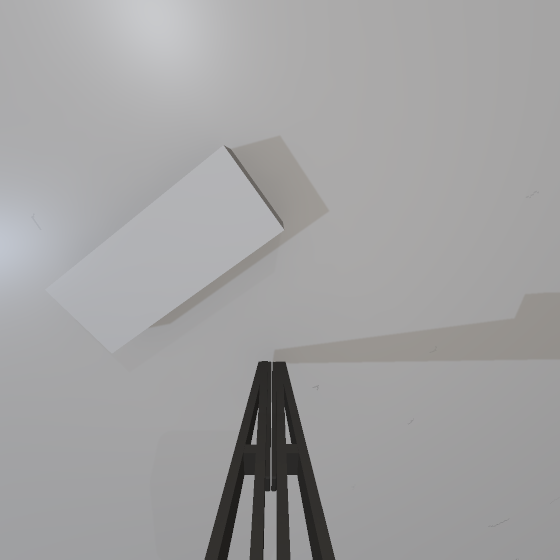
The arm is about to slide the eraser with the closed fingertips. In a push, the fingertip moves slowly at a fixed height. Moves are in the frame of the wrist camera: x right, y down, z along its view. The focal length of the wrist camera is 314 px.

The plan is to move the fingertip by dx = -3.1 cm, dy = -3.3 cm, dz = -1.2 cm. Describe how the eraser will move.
It slides, and turns clockwise by about 30° (seen from above).
